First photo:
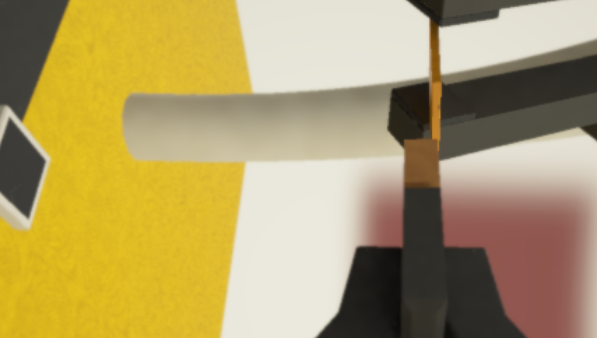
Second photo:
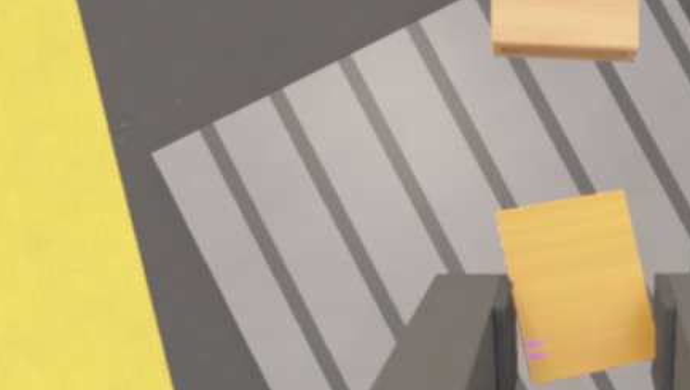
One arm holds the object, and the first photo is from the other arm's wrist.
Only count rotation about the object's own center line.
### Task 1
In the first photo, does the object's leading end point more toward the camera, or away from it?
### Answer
Toward
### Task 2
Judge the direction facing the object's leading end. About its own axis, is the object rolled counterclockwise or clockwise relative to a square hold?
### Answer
Counterclockwise
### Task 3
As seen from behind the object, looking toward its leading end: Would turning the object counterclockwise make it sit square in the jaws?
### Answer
Yes
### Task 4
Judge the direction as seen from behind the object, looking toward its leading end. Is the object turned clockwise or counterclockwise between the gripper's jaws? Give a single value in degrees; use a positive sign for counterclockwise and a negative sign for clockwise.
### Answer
-8
